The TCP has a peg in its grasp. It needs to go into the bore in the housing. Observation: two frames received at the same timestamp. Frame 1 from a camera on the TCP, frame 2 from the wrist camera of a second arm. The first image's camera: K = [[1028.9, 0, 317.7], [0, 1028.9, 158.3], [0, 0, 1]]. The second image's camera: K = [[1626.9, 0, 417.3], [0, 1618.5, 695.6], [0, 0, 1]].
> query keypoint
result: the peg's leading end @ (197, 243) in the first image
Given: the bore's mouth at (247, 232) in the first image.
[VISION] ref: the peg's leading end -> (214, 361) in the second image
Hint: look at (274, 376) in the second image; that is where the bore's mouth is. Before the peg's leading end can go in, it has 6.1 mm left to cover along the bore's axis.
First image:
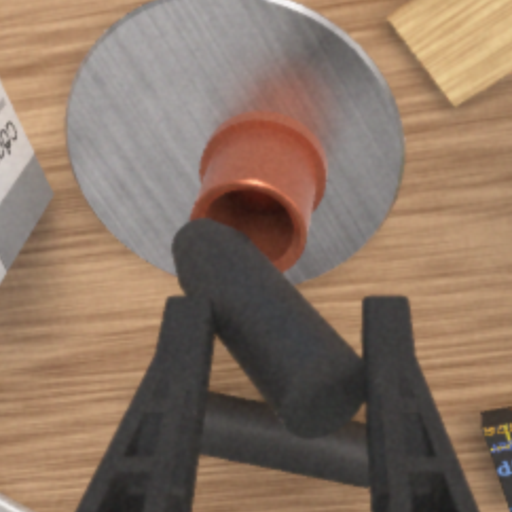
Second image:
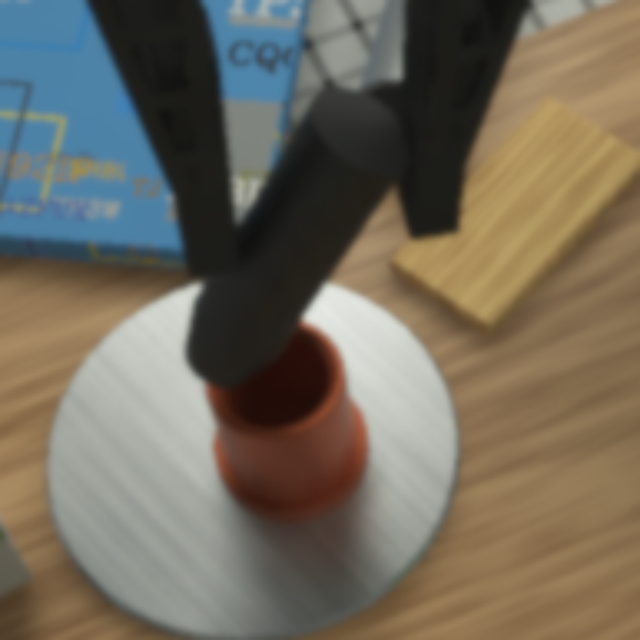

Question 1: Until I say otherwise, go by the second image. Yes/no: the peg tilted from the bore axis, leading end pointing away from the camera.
no
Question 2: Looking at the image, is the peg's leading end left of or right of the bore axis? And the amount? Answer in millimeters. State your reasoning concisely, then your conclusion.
Leading end at (214, 361), bore at (274, 376)
Gap along the axis ≈ 6.1 mm
Pushed straight in, it lands at (220, 382)
Its miss has a component of 52.9 px left
Scale that way ≈ 6.28 px/mm
Offset = 52.9 / 6.28 = 8.4 mm
Final answer: 8.4 mm left
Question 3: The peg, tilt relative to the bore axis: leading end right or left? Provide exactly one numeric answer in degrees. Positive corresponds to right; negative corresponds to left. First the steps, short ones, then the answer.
Leading end at (214, 361)
50 mm back along its center line: (360, 132)
If it were straight, that would be at (149, 150)
The difference has a component of 211.1 px right
At about 7.68 px/mm, that's 211.1 / 7.68 = 27.5 mm
Its back end leans asin(27.5 / 50) = 33° that way, so its leading end points left
Final answer: -33
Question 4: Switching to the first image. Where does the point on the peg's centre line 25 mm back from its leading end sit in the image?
(254, 309)
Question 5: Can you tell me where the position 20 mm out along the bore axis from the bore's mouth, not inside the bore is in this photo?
(230, 294)
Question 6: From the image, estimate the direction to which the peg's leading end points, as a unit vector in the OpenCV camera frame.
[-0.47, -0.38, 0.79]
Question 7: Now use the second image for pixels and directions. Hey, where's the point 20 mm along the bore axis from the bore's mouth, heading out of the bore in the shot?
(256, 304)
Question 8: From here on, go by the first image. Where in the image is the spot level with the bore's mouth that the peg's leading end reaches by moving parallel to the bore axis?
(203, 225)
